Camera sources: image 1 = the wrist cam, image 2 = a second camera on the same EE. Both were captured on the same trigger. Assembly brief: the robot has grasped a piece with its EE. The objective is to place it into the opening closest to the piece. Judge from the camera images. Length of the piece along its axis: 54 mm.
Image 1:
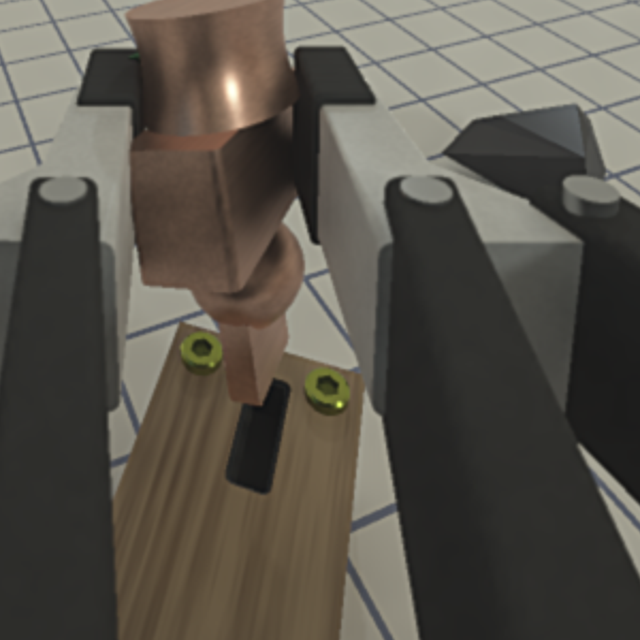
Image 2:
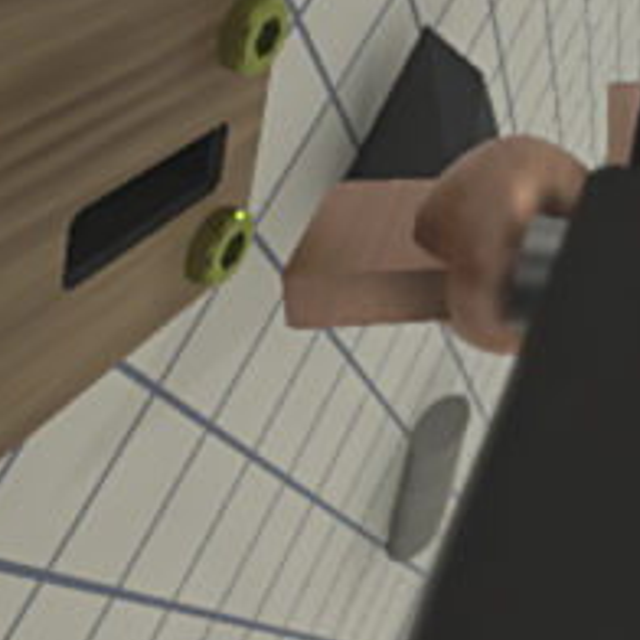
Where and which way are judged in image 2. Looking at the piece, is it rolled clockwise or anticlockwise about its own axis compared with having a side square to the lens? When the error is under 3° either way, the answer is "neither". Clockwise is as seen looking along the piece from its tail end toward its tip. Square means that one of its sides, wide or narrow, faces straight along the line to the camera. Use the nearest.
Anticlockwise
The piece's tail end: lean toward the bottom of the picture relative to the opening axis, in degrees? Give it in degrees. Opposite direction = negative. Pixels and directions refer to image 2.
-21
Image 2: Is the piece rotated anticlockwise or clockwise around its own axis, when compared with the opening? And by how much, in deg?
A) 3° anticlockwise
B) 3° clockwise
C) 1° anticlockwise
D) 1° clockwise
B
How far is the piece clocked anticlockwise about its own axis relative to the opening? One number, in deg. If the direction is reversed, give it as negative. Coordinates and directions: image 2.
-3
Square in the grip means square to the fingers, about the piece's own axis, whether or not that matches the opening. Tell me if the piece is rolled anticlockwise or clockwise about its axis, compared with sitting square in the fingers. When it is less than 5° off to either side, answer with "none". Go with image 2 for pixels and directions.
Clockwise
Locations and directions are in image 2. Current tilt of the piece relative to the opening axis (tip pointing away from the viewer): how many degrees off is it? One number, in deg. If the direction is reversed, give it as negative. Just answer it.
-6
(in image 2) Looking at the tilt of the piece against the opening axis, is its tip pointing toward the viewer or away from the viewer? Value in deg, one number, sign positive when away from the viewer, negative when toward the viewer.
-6
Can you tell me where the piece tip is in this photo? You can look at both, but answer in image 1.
(261, 369)
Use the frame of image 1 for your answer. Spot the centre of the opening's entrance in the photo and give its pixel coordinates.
(259, 429)
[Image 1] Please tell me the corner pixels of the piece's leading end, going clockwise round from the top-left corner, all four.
(261, 338), (288, 341), (261, 405), (231, 401)
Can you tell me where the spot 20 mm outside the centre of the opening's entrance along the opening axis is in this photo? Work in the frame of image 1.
(264, 331)
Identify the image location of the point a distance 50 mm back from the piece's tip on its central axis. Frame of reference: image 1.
(210, 27)
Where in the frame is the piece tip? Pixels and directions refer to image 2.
(309, 251)
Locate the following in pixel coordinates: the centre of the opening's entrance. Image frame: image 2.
(152, 200)
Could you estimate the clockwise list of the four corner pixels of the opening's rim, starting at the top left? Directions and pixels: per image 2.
(76, 220), (223, 129), (215, 183), (69, 283)
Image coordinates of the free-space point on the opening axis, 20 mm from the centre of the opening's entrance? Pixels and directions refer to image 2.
(403, 281)
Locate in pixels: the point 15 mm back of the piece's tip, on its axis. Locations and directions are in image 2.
(514, 241)
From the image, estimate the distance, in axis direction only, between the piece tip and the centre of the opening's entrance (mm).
12.6 mm
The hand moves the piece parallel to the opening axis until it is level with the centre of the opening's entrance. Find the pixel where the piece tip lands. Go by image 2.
(151, 200)
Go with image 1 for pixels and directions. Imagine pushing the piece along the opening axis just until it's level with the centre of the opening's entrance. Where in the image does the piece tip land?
(258, 430)
